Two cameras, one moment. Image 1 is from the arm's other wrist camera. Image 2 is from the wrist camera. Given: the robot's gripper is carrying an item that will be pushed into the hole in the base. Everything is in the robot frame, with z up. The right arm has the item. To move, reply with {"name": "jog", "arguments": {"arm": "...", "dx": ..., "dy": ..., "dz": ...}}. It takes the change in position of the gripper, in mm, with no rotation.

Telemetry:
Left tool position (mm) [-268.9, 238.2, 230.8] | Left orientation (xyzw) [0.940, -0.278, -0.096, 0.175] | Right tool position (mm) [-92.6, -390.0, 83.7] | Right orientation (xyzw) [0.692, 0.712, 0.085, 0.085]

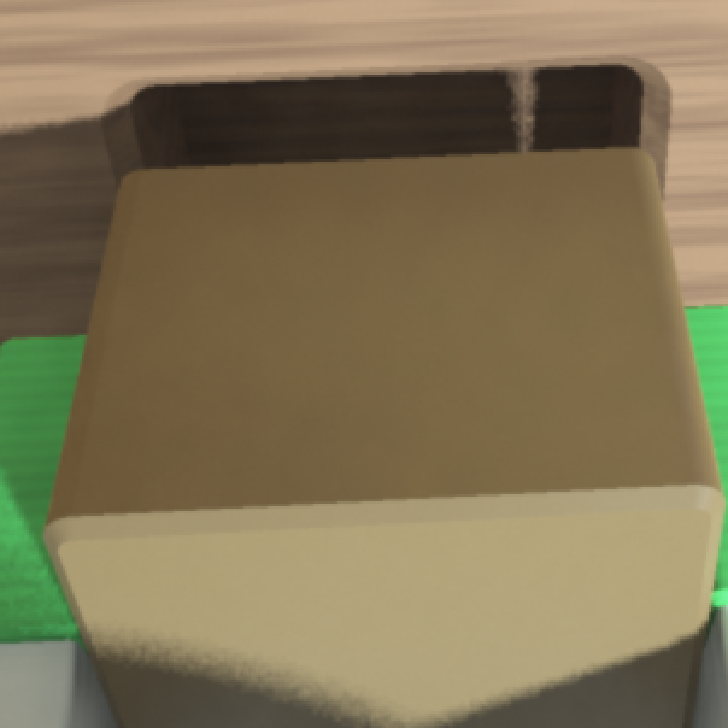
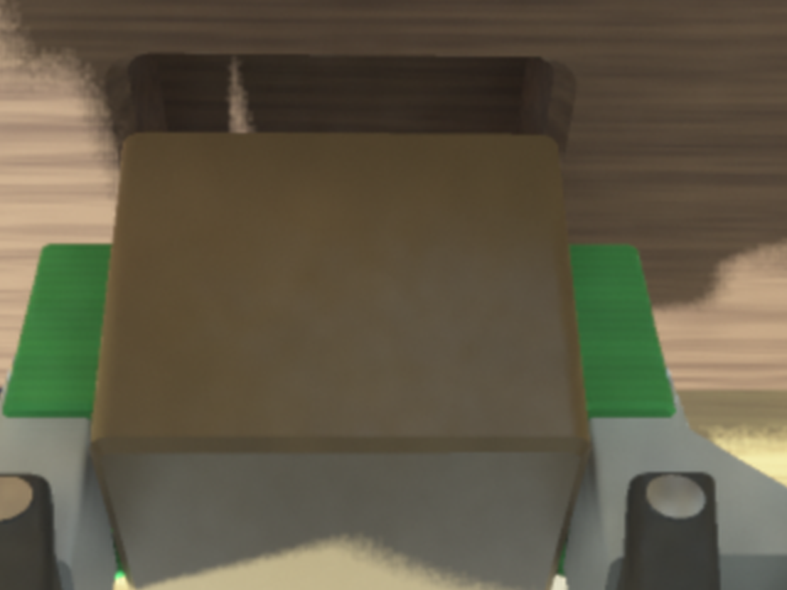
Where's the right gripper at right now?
[-92.6, -390.0, 83.7]
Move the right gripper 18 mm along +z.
{"name": "jog", "arguments": {"arm": "right", "dx": 0.0, "dy": 0.0, "dz": 18.0}}
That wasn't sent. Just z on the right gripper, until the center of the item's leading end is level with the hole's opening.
{"name": "jog", "arguments": {"arm": "right", "dx": 0.0, "dy": 0.0, "dz": -7.0}}
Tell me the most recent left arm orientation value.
[0.940, -0.278, -0.096, 0.175]
